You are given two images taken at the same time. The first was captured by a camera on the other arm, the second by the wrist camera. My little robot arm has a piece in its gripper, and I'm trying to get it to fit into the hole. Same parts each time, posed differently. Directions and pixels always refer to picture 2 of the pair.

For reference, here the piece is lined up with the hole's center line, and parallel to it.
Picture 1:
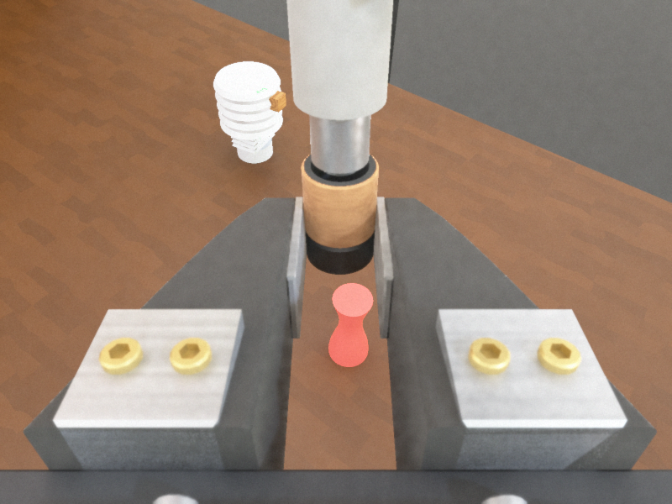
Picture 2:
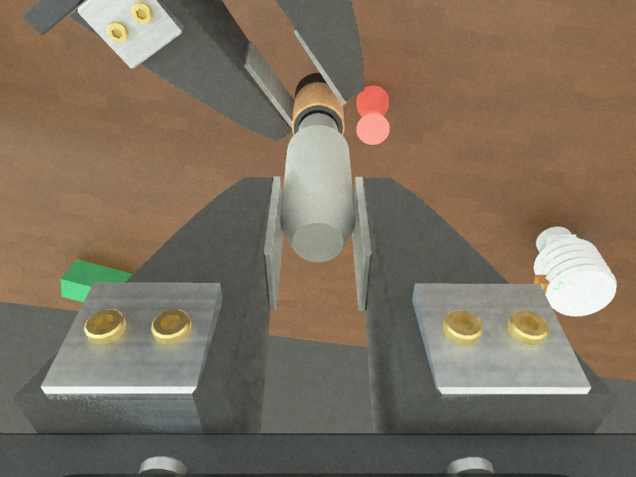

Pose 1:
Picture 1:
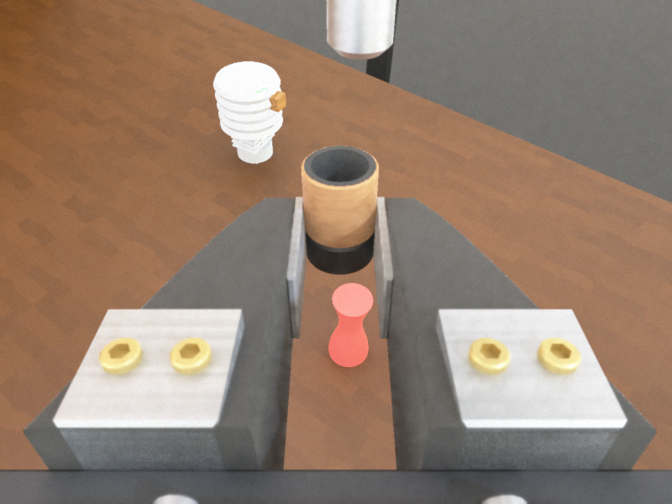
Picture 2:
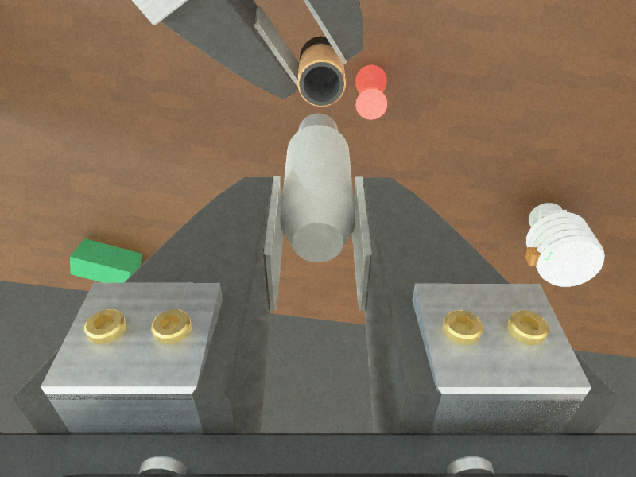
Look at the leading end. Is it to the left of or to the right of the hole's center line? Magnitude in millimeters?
Left, 1.2 mm
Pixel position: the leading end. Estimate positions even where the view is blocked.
(318, 128)
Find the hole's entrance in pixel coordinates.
(321, 84)
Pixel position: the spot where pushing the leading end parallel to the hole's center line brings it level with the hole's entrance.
(318, 98)
